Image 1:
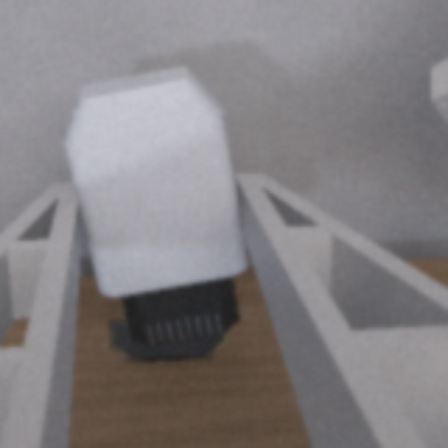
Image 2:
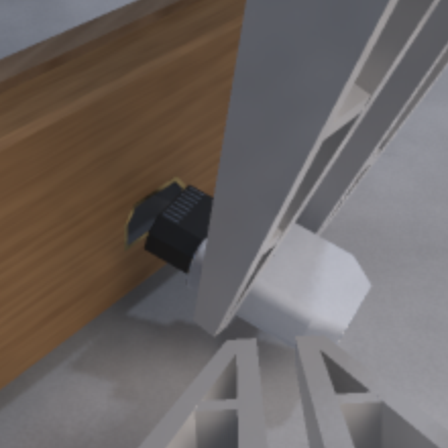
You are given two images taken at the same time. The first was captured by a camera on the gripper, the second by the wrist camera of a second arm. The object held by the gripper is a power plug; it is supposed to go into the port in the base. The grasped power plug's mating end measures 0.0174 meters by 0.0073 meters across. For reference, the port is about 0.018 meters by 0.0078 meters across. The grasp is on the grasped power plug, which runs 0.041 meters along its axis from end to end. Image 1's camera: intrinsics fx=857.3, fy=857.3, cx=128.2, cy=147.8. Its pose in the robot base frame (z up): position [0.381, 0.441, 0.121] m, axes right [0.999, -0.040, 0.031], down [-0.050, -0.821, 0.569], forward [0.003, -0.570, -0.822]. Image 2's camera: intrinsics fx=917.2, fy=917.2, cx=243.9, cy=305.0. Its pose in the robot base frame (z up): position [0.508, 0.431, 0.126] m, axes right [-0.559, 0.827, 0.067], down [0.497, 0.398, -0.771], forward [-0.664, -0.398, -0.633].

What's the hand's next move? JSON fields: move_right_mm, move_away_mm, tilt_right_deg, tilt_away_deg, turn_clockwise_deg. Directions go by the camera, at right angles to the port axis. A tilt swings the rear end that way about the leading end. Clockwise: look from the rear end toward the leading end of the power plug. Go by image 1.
{"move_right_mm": -2.7, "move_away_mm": 2.8, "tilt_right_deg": 10, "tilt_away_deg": -14, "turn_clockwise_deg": 0}
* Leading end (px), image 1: [185, 328]
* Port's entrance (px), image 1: [168, 338]
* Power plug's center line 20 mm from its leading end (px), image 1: [162, 214]
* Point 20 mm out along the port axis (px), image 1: [167, 246]
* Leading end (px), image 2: [169, 212]
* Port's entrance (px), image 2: [155, 210]
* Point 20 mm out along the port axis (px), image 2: [237, 247]
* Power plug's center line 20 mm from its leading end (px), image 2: [257, 262]
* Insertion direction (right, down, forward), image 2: [-0.83, -0.40, 0.40]
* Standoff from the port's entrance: 5.4 mm
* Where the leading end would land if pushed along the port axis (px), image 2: [147, 202]
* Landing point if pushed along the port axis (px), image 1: [185, 351]
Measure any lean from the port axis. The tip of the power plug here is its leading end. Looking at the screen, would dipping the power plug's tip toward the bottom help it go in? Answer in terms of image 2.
Yes
